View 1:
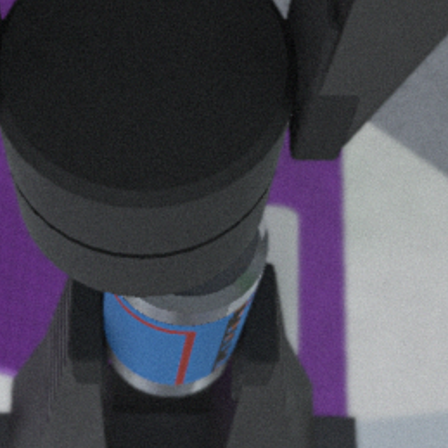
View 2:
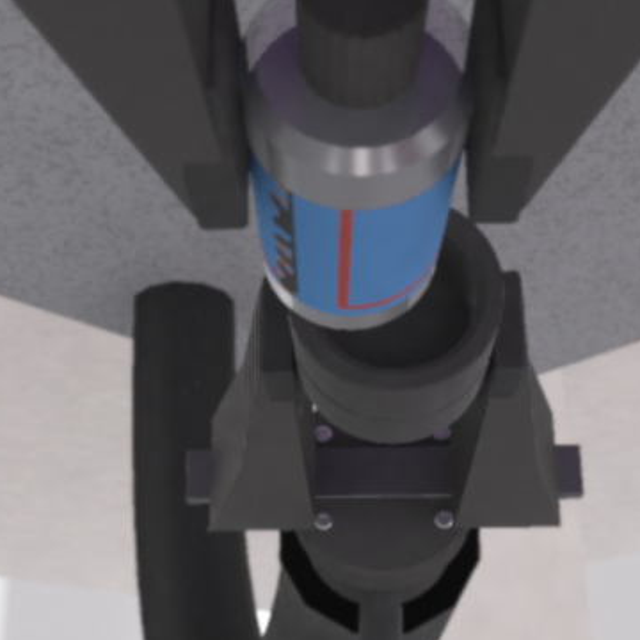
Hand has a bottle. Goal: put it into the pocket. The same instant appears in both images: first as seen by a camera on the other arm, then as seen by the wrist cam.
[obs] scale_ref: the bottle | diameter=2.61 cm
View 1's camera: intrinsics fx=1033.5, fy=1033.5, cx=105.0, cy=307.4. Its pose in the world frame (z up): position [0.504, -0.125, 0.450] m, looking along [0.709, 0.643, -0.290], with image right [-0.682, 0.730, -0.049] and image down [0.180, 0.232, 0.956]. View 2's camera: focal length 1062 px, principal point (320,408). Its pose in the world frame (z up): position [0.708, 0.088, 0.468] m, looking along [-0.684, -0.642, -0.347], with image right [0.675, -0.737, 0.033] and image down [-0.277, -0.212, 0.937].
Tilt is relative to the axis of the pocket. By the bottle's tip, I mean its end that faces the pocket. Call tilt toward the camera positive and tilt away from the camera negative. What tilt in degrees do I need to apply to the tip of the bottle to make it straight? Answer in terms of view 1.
+2.0°
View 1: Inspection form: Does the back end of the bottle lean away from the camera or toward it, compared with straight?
The back end leans 2.0° toward the camera.
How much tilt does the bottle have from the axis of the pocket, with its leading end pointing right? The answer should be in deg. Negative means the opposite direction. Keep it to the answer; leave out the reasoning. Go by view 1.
1.9
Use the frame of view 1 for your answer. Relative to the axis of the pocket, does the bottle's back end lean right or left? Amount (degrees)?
1.9 degrees left
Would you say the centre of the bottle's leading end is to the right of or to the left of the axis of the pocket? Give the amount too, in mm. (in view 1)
7.4 mm right
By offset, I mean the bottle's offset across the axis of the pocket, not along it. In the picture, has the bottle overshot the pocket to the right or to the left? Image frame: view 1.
It has overshot to the right.
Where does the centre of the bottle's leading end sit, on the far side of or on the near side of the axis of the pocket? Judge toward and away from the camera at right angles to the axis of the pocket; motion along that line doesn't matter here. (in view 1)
near side
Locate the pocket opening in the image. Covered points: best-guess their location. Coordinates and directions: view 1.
(142,180)
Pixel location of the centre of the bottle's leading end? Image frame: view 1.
(188,231)
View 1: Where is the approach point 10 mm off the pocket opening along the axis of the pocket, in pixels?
(141,209)
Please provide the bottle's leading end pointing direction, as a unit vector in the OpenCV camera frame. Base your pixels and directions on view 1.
[0.01, -0.36, -0.93]
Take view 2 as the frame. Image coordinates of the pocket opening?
(395,288)
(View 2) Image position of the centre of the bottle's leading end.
(349,252)
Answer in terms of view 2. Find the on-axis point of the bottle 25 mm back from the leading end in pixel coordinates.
(353,171)
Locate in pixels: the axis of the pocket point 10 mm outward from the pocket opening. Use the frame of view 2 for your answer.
(396,262)
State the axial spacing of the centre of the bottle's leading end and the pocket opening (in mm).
15.9
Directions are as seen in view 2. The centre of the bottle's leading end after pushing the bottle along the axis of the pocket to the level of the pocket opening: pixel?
(350,296)
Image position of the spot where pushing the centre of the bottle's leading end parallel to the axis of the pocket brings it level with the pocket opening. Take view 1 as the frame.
(193,187)
